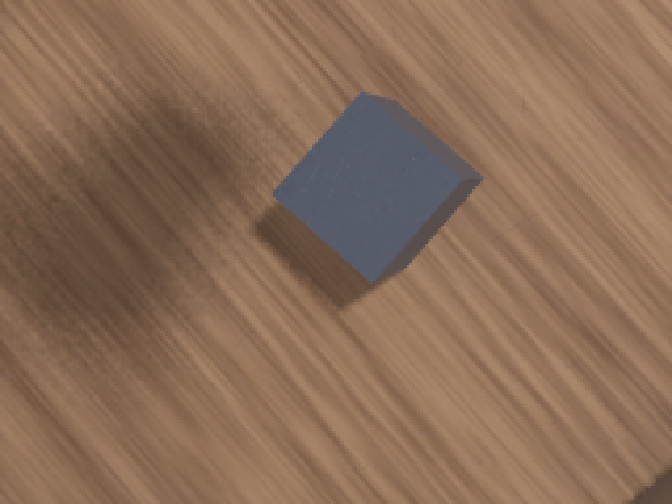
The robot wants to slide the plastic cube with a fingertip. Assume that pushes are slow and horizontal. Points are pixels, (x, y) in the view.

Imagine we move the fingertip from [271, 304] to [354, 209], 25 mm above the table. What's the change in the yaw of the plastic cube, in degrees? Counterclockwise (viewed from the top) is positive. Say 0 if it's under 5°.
0
